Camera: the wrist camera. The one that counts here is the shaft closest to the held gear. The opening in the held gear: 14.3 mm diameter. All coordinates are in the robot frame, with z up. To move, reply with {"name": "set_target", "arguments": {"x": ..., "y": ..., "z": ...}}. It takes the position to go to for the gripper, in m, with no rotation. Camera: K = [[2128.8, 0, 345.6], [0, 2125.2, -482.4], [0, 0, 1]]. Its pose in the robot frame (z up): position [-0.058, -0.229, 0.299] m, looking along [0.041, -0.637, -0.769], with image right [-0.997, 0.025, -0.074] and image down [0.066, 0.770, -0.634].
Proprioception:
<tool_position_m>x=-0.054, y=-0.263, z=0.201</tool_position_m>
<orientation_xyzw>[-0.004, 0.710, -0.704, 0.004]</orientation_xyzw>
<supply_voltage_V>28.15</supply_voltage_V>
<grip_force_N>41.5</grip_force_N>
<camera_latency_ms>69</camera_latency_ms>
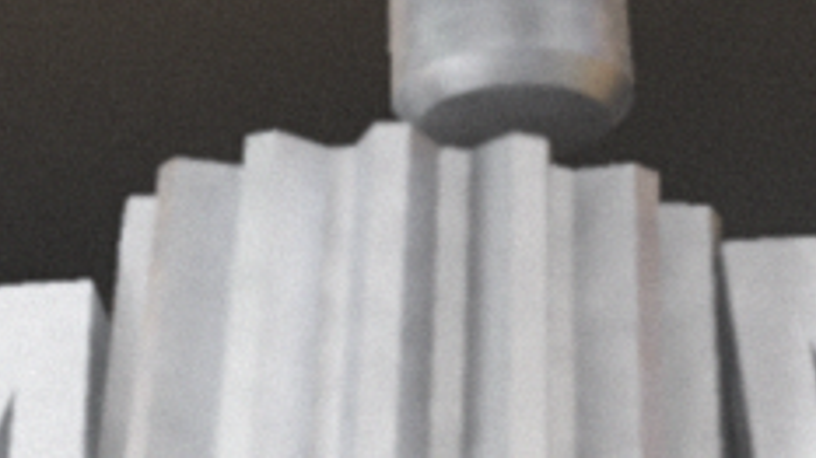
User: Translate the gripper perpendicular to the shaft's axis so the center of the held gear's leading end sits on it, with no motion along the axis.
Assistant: {"name": "set_target", "arguments": {"x": -0.059, "y": -0.263, "z": 0.199}}

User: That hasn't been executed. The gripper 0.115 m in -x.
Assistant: {"name": "set_target", "arguments": {"x": -0.169, "y": -0.263, "z": 0.201}}
